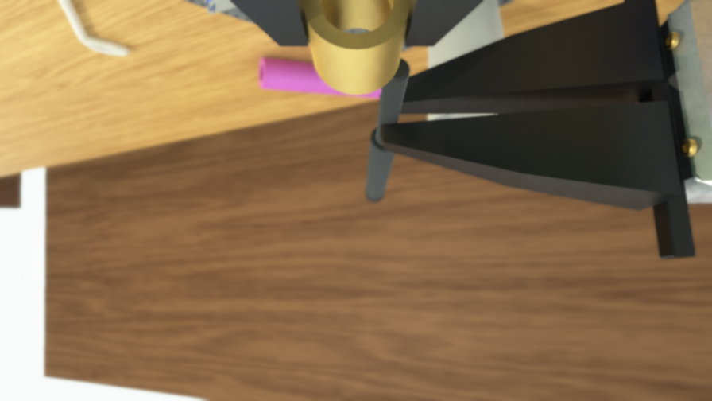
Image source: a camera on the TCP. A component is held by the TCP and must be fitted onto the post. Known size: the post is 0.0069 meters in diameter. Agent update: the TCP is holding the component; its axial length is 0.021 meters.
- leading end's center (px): [356, 54]
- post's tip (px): [397, 68]
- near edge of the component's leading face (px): [352, 95]
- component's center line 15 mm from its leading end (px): [356, 18]
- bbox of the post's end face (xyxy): [386, 58, 407, 77]
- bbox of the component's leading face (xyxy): [313, 16, 400, 95]
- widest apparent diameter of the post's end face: 21 px
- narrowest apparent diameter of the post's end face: 19 px
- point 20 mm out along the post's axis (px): [405, 22]
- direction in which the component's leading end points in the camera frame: [0.00, 0.20, 0.98]
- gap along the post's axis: 6 mm
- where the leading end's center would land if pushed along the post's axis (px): [356, 65]
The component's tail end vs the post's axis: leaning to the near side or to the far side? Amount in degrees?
0 degrees
